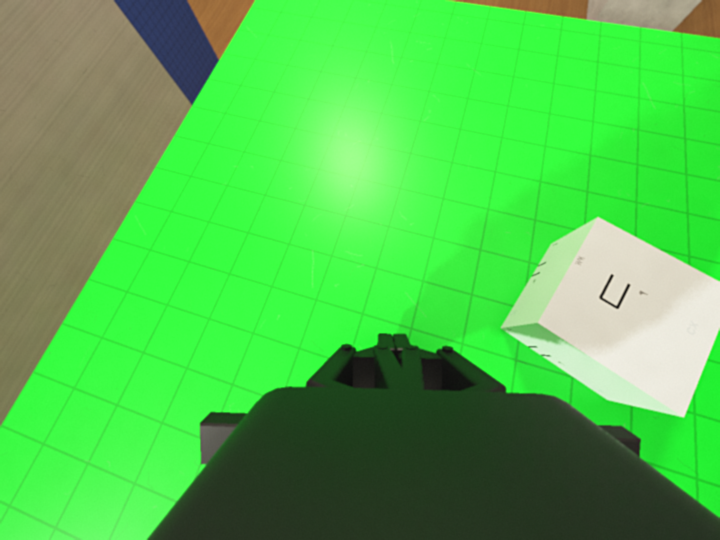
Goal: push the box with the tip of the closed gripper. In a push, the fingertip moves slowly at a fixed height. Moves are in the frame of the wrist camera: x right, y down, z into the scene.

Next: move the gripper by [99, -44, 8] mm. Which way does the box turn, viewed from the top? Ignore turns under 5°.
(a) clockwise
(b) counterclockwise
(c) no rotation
a

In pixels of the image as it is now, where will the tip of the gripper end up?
[572, 268]
